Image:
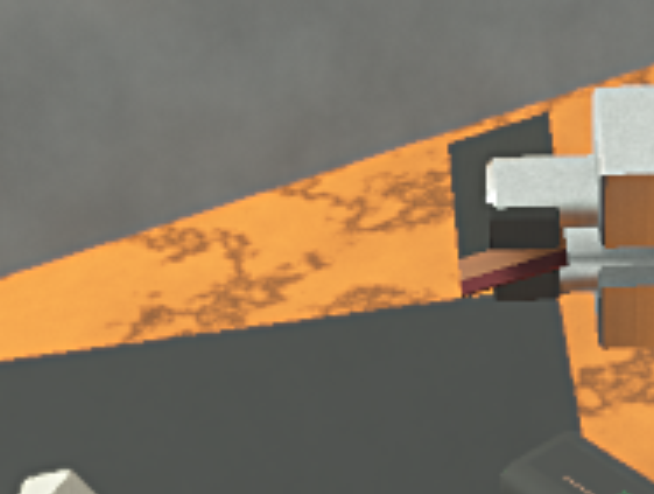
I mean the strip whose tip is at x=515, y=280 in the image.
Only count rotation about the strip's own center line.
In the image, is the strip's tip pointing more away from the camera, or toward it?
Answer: Toward
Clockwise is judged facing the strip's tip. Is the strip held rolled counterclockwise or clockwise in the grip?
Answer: Counterclockwise
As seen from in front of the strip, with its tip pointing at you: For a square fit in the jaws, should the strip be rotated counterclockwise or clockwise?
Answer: Clockwise
